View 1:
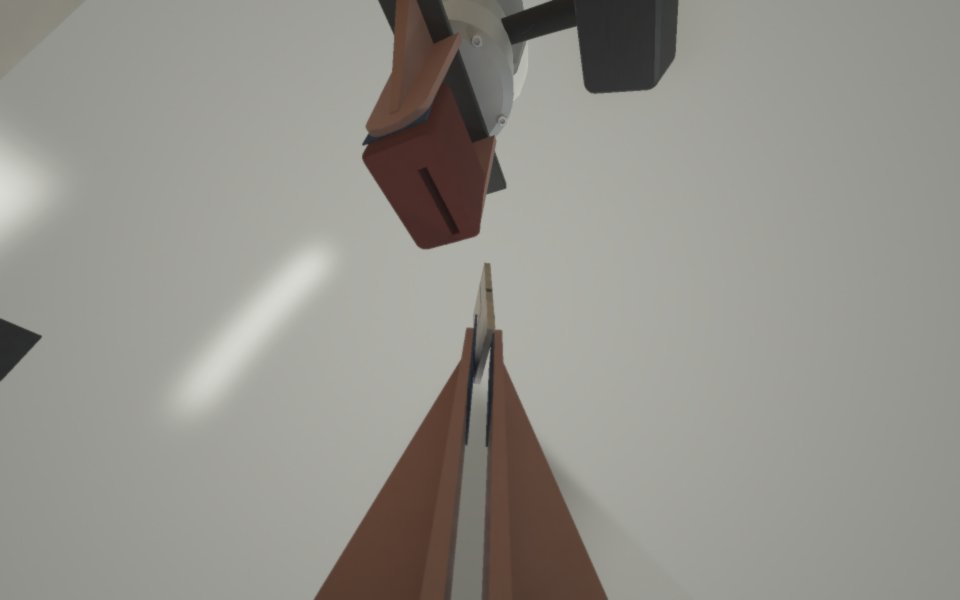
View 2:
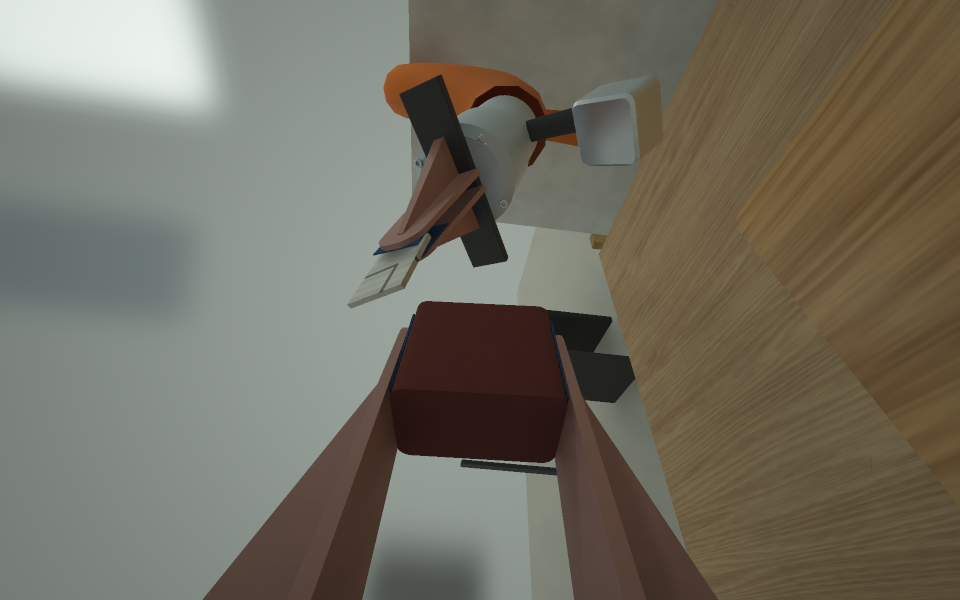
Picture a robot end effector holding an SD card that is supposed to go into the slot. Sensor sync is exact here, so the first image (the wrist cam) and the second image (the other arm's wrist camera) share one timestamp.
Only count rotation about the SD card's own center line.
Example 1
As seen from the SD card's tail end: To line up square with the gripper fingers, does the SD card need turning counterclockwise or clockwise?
Counterclockwise
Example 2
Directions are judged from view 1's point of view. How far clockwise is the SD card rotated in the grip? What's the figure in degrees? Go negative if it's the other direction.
7.5
